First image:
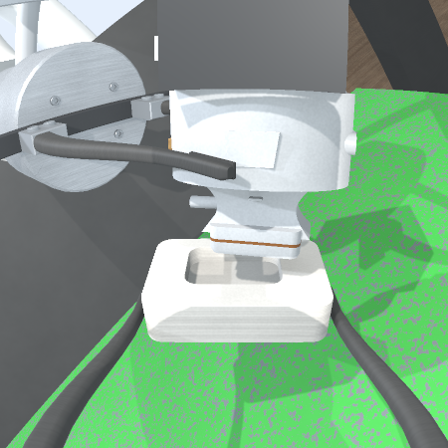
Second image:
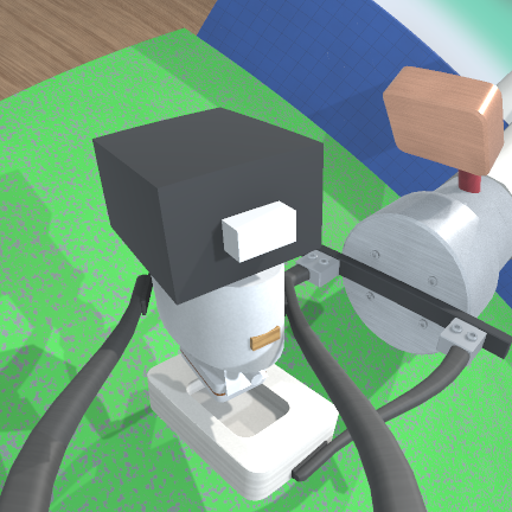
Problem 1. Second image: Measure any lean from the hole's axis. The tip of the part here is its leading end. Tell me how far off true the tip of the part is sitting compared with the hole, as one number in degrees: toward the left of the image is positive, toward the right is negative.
-5°
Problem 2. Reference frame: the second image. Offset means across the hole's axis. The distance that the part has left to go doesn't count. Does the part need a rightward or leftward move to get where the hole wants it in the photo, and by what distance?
Rightward, 6 mm
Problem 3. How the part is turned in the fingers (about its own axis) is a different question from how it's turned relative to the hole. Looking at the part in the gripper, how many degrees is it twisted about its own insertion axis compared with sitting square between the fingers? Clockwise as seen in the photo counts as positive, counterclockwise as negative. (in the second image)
-29°
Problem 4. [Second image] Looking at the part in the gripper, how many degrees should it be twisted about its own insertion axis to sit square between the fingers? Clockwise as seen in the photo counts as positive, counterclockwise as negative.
29°
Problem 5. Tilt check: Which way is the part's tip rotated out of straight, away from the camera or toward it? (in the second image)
The tip is rotated 5° away from the camera.
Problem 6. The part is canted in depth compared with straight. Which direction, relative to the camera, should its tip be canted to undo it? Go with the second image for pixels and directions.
Toward the camera
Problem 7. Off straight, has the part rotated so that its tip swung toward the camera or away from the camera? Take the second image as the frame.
Away from the camera
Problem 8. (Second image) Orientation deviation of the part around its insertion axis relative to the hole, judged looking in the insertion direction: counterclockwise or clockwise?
clockwise
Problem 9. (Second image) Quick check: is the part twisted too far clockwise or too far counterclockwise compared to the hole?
clockwise
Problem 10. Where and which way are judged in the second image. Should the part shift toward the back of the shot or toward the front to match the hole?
Toward the front
